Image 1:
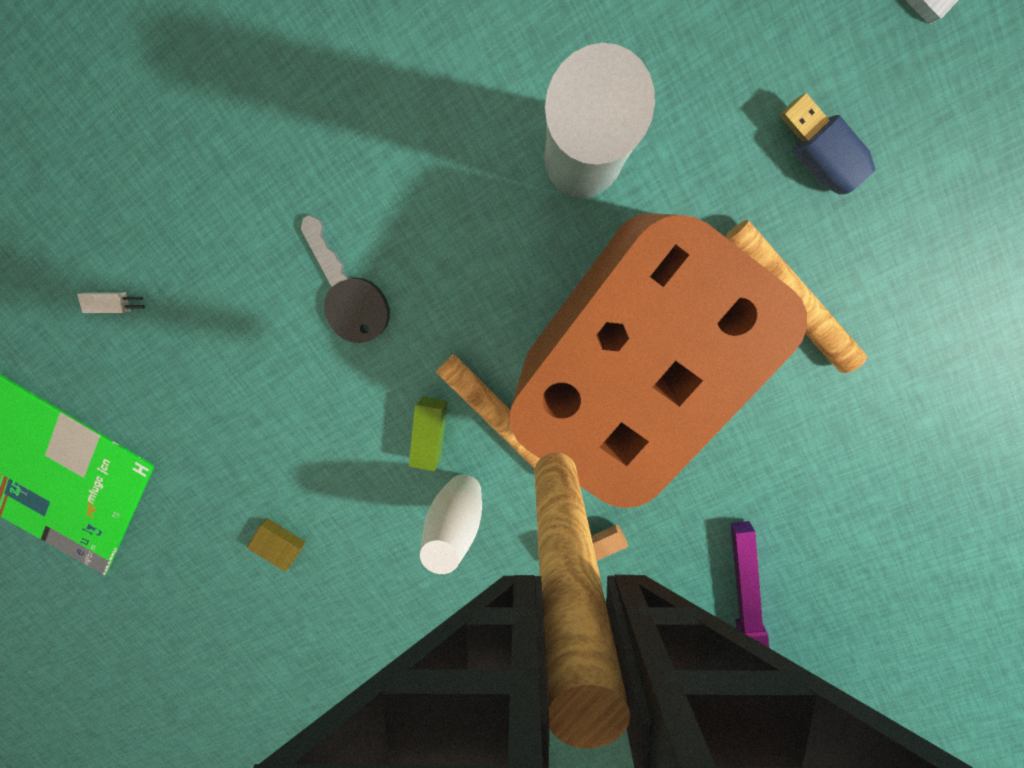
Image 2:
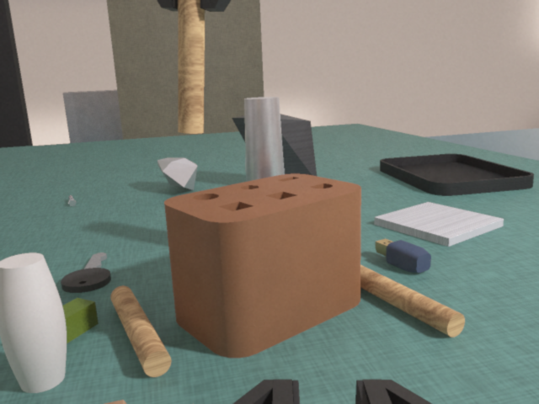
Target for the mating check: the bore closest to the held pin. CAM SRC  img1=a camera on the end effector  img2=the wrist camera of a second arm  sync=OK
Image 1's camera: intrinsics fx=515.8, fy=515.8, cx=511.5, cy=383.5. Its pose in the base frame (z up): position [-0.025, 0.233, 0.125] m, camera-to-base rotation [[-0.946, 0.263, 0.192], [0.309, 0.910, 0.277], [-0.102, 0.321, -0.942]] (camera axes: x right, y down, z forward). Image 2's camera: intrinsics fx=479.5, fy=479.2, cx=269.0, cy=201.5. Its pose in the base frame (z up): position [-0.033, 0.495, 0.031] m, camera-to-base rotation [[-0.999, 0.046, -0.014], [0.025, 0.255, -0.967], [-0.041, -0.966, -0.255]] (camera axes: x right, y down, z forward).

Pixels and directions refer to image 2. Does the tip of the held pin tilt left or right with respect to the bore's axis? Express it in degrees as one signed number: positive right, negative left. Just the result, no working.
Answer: -5.0
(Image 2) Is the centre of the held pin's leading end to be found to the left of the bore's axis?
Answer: yes
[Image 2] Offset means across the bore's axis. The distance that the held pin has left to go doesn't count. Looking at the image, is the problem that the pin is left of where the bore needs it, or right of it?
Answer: It's left of it.
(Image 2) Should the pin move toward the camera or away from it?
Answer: away
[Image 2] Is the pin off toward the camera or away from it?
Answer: toward
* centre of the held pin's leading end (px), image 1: (555, 471)
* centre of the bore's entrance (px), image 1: (561, 400)
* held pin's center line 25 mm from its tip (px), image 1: (562, 527)
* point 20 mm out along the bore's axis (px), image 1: (560, 427)
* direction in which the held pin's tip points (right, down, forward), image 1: [0.02, -0.30, 0.96]
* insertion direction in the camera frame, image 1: [0.10, -0.32, 0.94]
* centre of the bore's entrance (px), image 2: (206, 196)
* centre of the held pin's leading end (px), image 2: (190, 132)
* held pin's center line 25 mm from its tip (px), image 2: (191, 70)
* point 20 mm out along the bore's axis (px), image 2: (202, 152)
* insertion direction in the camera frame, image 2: [0.04, 0.97, 0.26]
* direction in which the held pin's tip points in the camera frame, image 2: [-0.05, 0.97, 0.25]
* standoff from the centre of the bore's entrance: 29.8 mm
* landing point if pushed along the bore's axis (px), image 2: (196, 201)
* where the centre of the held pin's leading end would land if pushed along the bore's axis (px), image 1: (557, 424)
